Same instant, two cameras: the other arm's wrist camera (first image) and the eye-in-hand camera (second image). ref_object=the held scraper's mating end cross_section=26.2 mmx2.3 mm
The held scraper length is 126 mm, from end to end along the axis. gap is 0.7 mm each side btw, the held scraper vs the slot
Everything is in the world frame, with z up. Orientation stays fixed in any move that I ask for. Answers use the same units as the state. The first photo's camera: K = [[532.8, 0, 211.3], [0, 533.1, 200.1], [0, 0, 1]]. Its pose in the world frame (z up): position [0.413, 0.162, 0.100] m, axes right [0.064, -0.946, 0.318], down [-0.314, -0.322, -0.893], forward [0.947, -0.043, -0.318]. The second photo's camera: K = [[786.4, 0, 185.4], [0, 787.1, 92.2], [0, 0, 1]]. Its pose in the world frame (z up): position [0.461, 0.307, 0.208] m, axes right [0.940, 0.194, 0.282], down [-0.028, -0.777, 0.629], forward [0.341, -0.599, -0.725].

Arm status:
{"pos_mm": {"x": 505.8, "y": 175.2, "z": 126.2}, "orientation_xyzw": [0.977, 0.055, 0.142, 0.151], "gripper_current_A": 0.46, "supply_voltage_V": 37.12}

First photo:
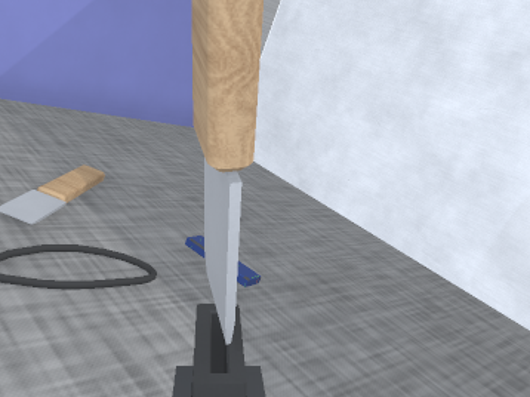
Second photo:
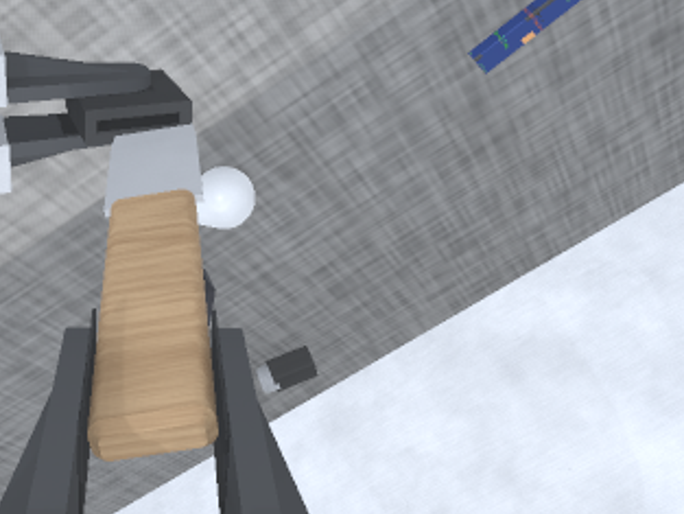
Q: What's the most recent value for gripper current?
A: 0.46 A

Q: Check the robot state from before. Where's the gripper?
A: {"x": 505.8, "y": 175.2, "z": 126.2}

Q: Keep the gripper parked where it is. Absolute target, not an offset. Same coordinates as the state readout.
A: {"x": 505.8, "y": 175.2, "z": 126.2}
